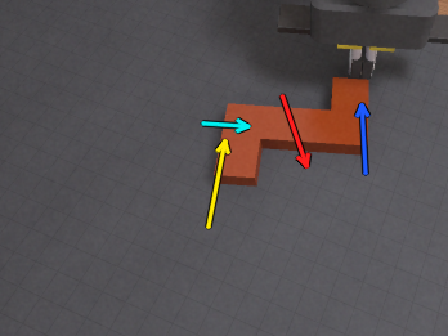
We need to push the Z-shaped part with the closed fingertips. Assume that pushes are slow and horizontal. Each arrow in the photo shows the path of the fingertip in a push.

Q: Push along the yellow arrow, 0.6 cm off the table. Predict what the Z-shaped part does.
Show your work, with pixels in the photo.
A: The push goes from (208, 226) to (225, 141).
In the photo, it goes mostly up.
The center of mass is at (296, 129).
The push's line passes left of the center of mass.
Pushing up, left of the center of mass, turns it clockwise.
Answer: It slides, and turns clockwise by about 25° (seen from above).
